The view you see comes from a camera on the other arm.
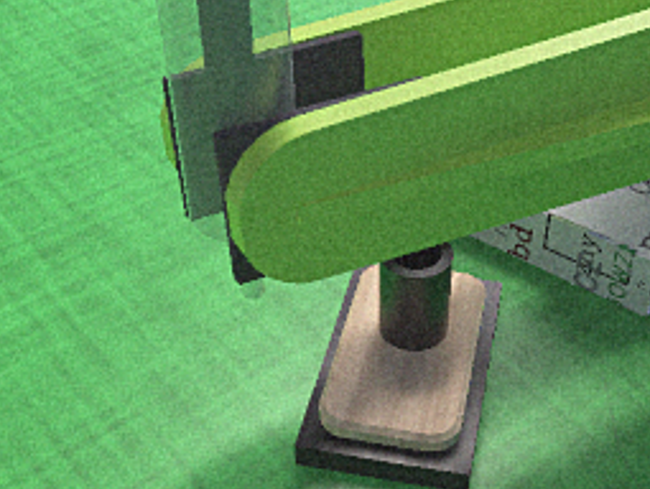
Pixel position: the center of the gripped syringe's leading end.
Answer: [253, 291]

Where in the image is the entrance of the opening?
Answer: [416, 253]

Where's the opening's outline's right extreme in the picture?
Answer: [441, 252]

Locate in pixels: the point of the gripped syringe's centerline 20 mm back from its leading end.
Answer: [243, 193]

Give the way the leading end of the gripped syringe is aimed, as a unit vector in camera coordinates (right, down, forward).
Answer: [-0.01, 0.72, 0.70]

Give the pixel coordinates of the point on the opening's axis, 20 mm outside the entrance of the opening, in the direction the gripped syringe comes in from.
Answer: [420, 154]

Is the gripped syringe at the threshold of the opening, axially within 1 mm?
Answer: Yes

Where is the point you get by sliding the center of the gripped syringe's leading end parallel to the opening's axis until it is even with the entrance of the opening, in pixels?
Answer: [253, 292]

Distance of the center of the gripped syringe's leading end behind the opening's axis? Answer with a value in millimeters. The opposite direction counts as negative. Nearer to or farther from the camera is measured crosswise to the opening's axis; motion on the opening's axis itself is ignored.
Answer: -8.5

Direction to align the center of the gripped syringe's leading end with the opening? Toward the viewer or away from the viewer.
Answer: Away

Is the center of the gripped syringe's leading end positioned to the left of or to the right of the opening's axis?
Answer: Left

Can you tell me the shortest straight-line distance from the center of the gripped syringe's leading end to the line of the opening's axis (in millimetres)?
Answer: 28.5
